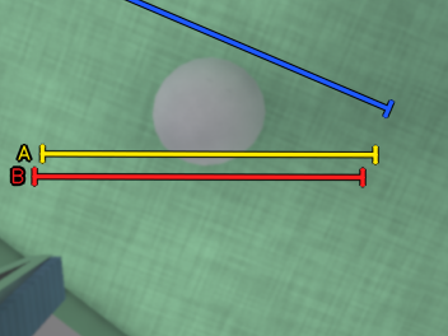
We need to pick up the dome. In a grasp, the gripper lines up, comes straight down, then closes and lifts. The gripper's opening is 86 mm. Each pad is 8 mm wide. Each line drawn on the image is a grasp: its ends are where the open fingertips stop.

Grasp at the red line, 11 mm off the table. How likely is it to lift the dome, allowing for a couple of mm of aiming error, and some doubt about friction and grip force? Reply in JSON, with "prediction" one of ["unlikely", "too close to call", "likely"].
{"prediction": "unlikely"}
